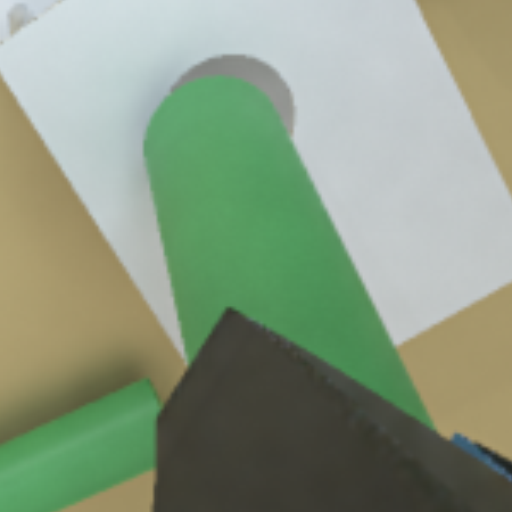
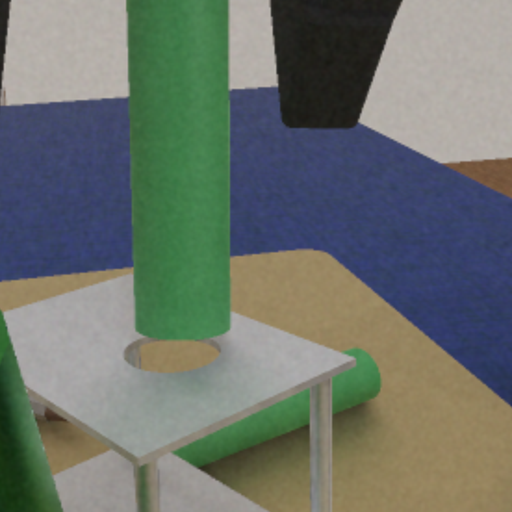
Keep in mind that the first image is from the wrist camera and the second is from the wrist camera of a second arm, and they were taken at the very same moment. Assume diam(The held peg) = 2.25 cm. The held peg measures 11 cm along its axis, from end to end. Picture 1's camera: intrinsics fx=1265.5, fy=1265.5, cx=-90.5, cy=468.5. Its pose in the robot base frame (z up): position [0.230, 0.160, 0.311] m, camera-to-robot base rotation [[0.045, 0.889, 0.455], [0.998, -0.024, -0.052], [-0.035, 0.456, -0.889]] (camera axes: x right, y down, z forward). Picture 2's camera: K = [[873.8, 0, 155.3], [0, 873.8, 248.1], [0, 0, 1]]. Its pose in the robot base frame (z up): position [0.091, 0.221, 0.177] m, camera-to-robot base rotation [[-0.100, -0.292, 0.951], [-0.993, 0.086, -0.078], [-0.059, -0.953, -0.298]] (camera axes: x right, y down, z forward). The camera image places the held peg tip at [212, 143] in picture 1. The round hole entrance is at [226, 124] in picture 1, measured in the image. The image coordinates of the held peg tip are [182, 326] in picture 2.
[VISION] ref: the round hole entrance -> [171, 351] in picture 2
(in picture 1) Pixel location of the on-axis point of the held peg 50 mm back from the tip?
[256, 272]
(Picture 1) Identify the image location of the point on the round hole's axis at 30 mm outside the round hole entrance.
[264, 168]
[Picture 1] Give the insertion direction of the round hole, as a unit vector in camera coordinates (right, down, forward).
[0.04, -0.46, 0.89]
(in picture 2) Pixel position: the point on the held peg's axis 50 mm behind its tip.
[179, 111]
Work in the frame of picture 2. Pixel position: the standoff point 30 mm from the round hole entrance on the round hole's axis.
[164, 228]
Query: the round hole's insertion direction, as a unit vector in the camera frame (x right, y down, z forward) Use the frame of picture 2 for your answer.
[0.06, 0.95, 0.30]
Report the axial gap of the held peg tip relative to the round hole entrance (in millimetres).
5.1 mm
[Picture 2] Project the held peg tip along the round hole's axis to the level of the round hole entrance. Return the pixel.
[183, 346]
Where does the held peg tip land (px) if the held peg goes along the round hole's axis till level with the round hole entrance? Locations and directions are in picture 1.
[206, 136]
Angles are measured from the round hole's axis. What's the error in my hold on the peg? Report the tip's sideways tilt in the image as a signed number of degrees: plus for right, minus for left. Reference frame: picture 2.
-2.1°
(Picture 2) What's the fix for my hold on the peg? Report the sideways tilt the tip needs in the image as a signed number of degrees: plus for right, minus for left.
2.1°
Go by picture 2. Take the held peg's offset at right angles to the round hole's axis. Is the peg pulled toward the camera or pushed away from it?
pushed
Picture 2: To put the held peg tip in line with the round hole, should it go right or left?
left
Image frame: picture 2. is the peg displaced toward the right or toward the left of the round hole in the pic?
toward the right
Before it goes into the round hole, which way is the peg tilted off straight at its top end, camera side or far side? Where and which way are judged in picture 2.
Far side
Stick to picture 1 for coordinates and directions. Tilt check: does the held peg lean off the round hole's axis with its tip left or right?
right
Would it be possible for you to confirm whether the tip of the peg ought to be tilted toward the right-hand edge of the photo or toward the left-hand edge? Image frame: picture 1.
It ought to be tilted toward the left-hand edge.
